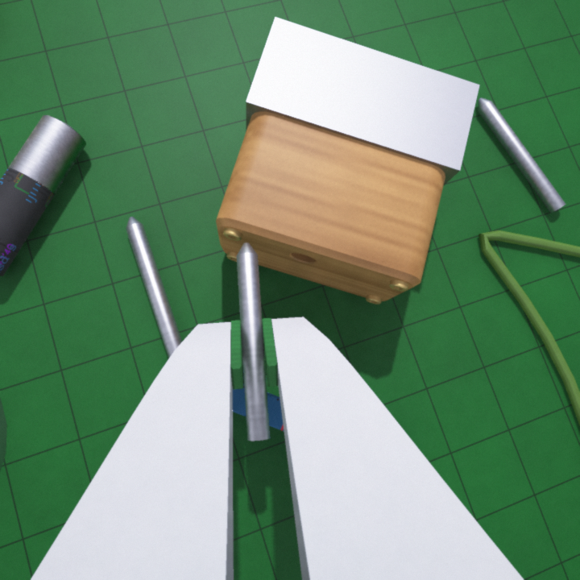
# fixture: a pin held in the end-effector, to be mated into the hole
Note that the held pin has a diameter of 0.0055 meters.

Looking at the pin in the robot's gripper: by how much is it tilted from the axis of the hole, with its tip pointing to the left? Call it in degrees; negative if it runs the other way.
21
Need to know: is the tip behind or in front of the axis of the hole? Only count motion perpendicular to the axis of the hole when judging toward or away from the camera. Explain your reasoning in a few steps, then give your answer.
Tip at (246, 243), hole at (303, 258)
Gap along the axis ≈ 2.4 mm
Pushed straight in, it lands at (249, 235)
Its miss has a component of 6.2 px toward the viewer
Scale that way ≈ 1.02 px/mm
Offset = 6.2 / 1.02 = 6.1 mm
Answer: in front
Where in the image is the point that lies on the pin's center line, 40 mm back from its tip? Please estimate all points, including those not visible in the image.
(256, 399)
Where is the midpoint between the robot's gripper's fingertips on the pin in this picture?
(251, 329)
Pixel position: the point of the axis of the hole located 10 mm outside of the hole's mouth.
(293, 292)
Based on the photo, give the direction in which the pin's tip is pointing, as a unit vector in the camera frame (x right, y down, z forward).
[-0.08, -0.98, 0.18]
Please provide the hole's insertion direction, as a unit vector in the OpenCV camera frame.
[0.28, -0.94, 0.20]
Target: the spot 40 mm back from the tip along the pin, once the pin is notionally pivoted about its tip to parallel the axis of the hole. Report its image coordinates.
(197, 393)
